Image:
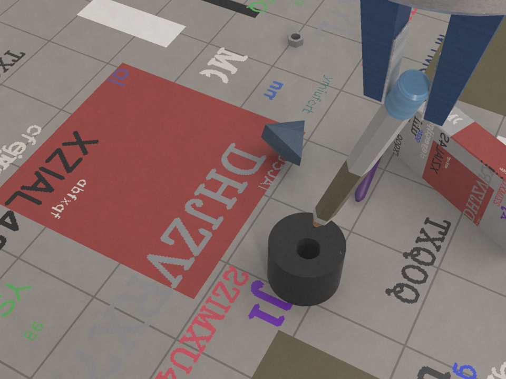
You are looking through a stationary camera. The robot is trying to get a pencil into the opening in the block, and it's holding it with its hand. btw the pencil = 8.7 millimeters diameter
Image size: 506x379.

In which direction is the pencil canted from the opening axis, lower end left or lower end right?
Left
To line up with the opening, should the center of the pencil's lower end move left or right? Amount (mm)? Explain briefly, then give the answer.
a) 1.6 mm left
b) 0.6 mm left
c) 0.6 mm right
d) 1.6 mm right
Lower end at (314,226), opening at (308,248)
Gap along the axis ≈ 18.7 mm
Pushed straight in, it lands at (311,250)
Its miss has a component of 3.5 px right
Scale that way ≈ 2.19 px/mm
Offset = 3.5 / 2.19 = 1.6 mm
=> a
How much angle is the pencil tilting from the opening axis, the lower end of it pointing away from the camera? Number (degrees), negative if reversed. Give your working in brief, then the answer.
Lower end at (314,226)
50 mm back along its center line: (339,190)
If it were straight, that would be at (323,150)
The difference has a component of 32.5 px toward the camera
At about 2.05 px/mm, that's 32.5 / 2.05 = 15.9 mm
Its tail end leans asin(15.9 / 50) = 19° that way, so its lower end points away from the camera
=> 19
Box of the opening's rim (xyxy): [295, 238, 320, 259]
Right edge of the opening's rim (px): (320,250)
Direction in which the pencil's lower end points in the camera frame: [-0.10, 0.31, 0.95]
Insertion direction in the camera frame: [0.01, 0.61, 0.79]
